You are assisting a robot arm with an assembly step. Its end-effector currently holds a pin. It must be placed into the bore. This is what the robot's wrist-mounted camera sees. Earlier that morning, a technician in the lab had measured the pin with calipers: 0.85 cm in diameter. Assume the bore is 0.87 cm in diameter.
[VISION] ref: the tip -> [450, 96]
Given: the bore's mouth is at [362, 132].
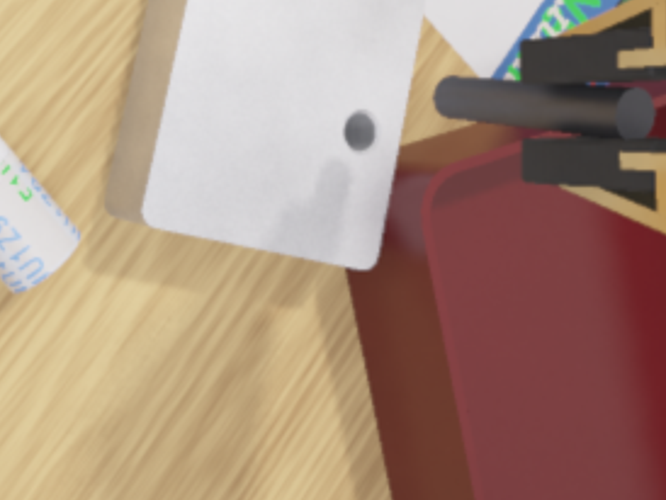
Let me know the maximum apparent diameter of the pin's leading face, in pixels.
43 px

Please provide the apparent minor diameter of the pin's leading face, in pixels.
34 px

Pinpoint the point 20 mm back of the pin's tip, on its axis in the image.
[522, 103]

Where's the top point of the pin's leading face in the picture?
[451, 75]

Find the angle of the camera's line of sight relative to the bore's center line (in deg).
35°

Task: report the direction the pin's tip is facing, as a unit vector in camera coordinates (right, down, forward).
[-0.43, -0.06, 0.90]

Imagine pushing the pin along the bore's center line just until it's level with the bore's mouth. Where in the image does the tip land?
[357, 100]

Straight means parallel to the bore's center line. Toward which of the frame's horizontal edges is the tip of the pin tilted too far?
Toward the top edge

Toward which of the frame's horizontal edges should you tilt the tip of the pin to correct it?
Toward the bottom edge
